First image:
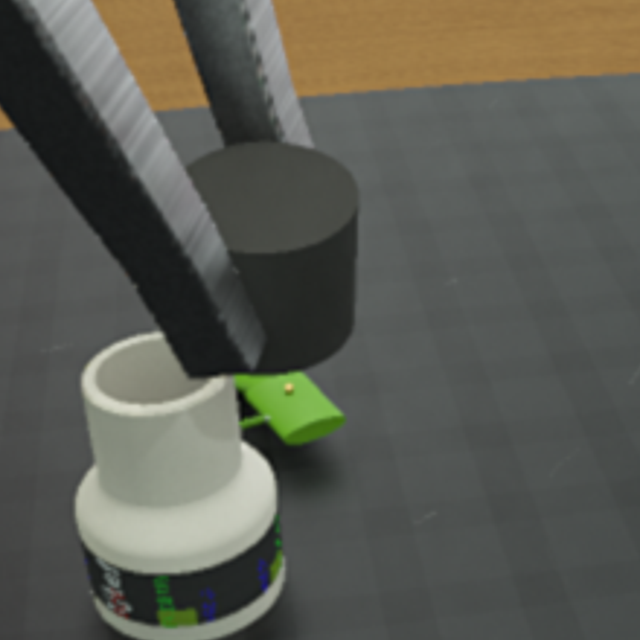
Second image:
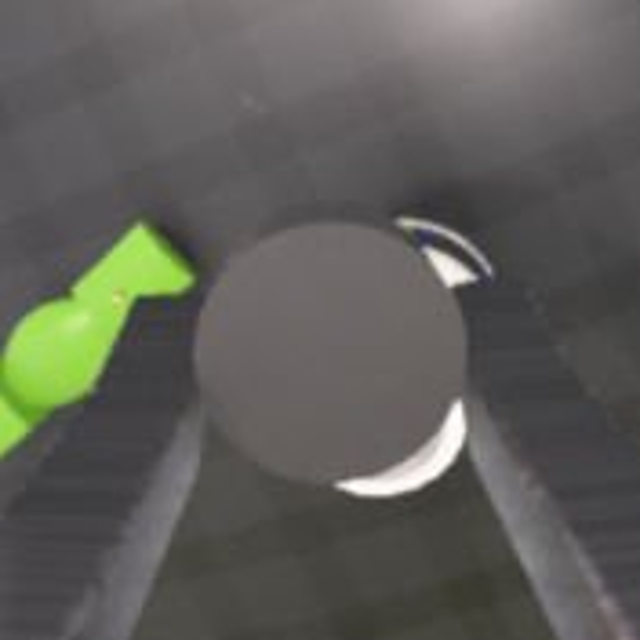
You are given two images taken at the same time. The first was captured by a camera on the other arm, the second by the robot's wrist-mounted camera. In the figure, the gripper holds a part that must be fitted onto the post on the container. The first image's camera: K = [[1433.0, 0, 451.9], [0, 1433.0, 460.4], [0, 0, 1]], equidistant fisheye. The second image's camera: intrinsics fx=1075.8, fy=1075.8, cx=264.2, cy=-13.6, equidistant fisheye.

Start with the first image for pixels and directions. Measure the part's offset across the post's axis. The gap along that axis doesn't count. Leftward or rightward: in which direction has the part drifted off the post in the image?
Rightward
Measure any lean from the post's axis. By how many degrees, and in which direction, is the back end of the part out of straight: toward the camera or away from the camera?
11°, toward the camera
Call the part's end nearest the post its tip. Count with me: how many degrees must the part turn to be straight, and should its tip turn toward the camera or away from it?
11 degrees, toward the camera.
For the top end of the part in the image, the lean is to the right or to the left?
right
